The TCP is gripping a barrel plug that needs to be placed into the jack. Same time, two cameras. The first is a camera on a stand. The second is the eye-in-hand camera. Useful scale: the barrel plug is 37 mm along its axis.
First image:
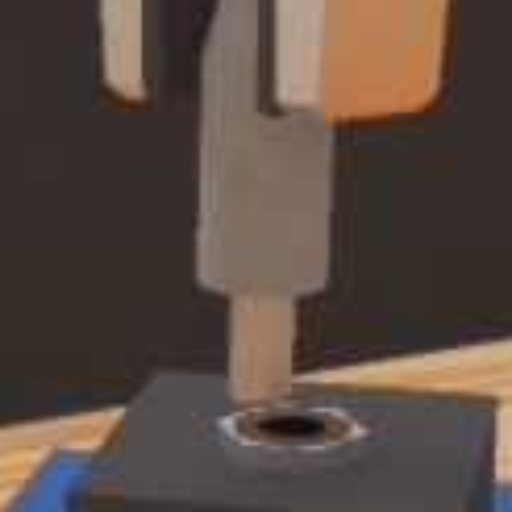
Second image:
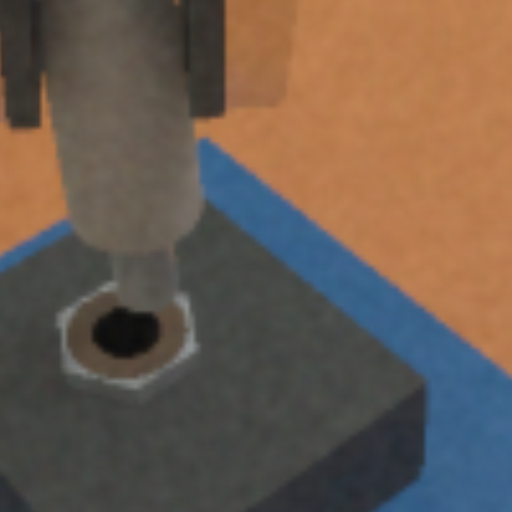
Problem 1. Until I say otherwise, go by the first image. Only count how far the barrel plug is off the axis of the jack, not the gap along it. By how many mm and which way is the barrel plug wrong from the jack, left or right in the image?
3.0 mm left
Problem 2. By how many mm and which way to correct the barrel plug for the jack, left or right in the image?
3.0 mm right
